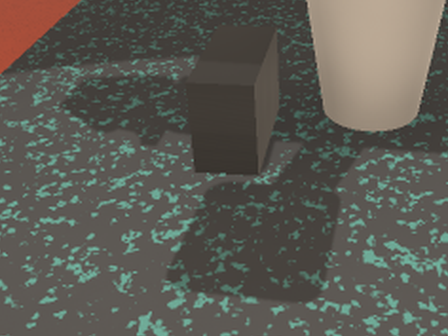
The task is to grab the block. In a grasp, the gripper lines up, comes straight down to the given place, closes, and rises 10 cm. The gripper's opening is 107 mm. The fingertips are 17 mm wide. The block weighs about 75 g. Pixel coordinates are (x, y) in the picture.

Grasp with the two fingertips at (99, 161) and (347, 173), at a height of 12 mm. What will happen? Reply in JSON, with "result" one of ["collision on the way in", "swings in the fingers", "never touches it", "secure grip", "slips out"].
{"result": "never touches it"}
